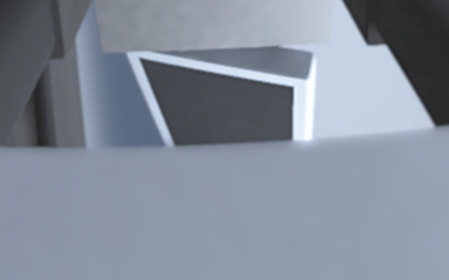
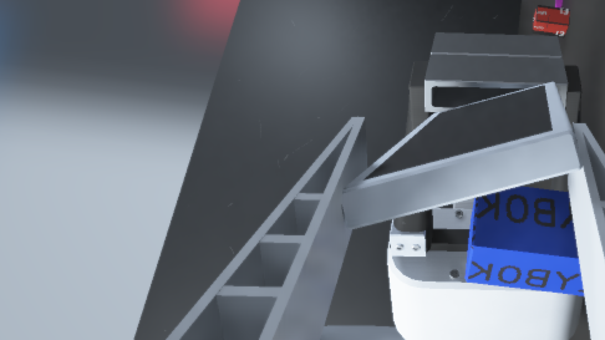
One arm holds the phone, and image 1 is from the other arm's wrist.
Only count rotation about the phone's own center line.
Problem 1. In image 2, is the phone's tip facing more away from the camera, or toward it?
away
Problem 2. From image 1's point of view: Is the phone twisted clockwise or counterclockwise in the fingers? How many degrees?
17° clockwise
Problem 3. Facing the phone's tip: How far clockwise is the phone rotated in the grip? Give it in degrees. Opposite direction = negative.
17
